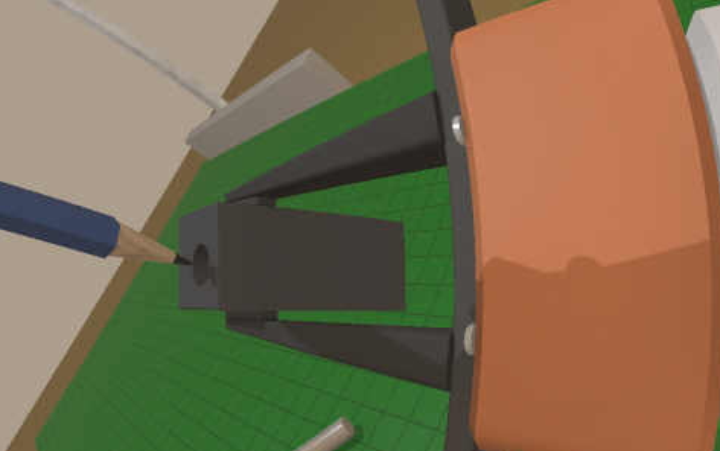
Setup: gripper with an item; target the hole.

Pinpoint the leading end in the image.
(190, 263)
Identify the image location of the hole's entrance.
(200, 265)
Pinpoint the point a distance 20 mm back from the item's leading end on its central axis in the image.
(127, 243)
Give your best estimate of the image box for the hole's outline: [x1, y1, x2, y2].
[192, 243, 209, 286]
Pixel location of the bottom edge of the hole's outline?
(199, 286)
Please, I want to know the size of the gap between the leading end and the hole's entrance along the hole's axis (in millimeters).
2.8
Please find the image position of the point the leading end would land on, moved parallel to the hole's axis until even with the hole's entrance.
(200, 264)
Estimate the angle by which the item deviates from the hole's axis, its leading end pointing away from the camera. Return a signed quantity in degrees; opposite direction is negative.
13.6
